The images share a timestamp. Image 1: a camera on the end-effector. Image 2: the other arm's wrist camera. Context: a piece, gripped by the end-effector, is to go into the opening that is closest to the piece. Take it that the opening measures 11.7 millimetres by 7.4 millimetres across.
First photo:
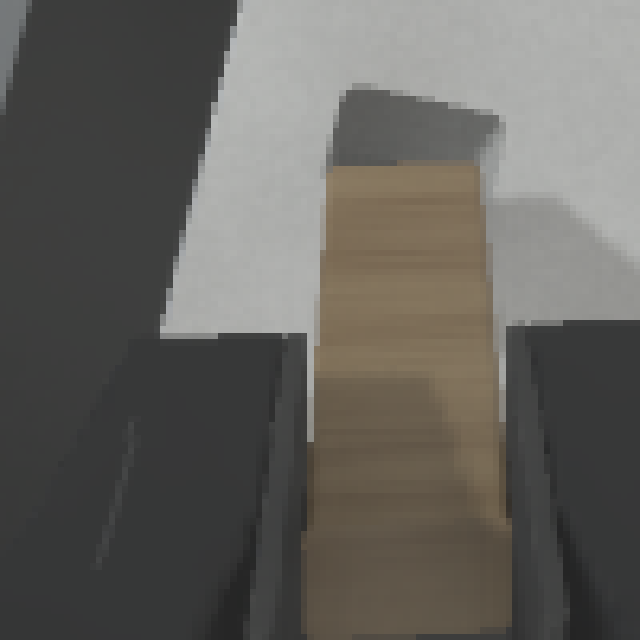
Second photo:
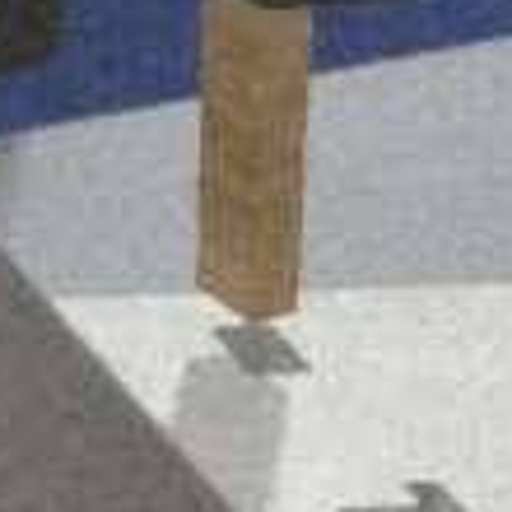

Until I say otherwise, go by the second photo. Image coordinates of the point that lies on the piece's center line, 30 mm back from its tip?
[256, 20]

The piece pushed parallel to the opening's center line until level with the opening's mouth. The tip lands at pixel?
[239, 348]

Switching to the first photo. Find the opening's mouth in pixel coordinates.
[415, 151]

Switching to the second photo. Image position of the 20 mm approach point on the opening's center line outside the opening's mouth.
[286, 167]

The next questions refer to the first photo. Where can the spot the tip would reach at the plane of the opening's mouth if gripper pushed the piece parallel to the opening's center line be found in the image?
[404, 182]

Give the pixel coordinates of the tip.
[404, 207]

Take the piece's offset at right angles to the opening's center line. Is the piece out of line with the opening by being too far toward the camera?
No

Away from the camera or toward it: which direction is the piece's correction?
Toward the camera.

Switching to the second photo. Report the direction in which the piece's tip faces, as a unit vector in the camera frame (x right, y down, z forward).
[0.03, 0.91, 0.41]

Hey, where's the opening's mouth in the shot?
[260, 348]

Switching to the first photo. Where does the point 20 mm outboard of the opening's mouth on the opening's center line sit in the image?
[417, 241]

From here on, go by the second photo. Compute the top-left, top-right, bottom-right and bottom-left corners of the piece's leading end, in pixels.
[193, 284], [241, 271], [301, 310], [252, 325]

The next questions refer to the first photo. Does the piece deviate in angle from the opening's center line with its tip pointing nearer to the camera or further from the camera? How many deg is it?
nearer, 7°

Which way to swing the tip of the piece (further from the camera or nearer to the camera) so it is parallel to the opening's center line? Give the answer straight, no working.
further

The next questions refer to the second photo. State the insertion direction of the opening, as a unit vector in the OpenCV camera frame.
[-0.07, 0.93, 0.36]

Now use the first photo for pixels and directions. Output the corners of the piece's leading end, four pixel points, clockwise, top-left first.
[326, 166], [481, 162], [482, 247], [327, 252]

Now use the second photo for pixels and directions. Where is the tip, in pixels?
[246, 297]

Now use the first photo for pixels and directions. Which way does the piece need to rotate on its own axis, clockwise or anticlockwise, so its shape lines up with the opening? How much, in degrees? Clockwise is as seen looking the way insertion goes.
clockwise, 14°

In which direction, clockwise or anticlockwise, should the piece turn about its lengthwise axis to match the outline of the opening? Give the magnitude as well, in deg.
clockwise, 14°

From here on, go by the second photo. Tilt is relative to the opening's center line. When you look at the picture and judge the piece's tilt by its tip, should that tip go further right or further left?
The tip should go further left.

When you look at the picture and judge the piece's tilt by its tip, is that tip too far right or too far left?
The tip is too far right.

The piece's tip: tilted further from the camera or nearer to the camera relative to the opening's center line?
further

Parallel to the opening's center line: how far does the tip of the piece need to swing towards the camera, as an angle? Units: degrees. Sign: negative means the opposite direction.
4
